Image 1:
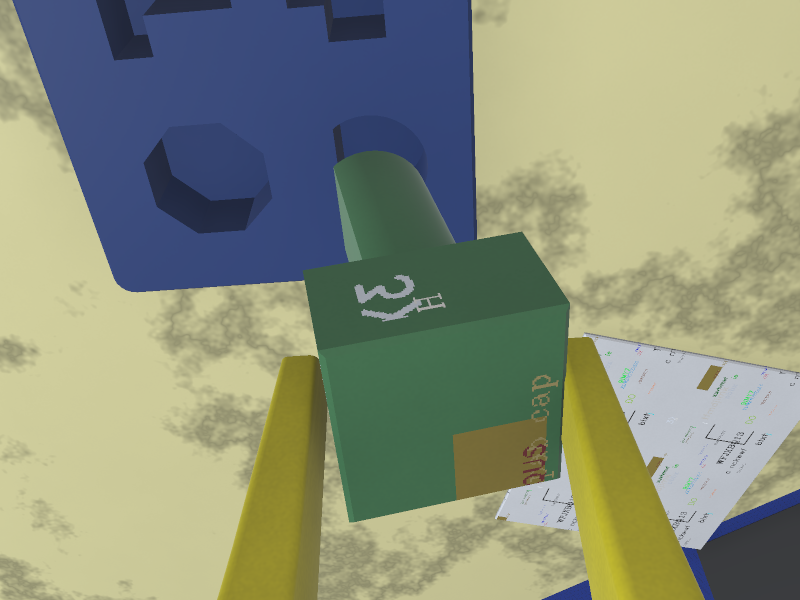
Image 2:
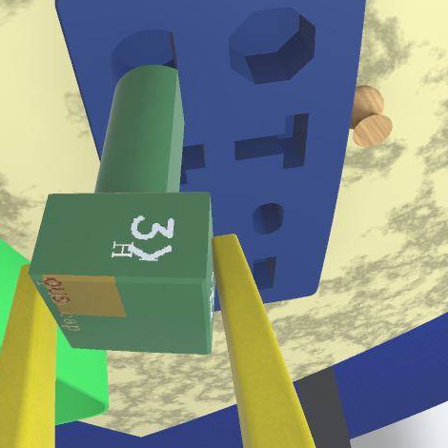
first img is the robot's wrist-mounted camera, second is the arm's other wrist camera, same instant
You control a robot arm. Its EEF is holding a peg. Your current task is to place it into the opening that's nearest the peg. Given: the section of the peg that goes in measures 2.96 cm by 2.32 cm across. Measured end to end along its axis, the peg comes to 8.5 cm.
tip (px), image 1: (371, 203)
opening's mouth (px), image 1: (371, 168)
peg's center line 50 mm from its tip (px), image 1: (411, 312)
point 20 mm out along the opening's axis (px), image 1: (370, 203)
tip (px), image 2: (156, 98)
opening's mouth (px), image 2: (151, 64)
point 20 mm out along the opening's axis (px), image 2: (157, 97)
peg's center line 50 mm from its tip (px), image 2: (142, 213)
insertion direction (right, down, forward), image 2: [-0.04, -0.78, 0.63]
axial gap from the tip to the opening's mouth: 20.2 mm
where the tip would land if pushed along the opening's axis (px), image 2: (150, 65)
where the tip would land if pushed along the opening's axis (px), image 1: (372, 168)

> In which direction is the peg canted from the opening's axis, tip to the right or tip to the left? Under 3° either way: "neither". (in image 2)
right

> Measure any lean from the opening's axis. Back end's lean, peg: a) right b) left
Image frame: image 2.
b

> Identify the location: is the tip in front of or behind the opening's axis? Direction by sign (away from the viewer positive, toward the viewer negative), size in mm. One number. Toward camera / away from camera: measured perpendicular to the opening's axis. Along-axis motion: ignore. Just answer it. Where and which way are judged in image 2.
0.0

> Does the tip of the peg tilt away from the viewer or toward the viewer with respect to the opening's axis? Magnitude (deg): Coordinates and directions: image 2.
toward, 1°

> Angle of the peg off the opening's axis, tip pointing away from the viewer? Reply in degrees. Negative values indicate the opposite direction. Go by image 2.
-1
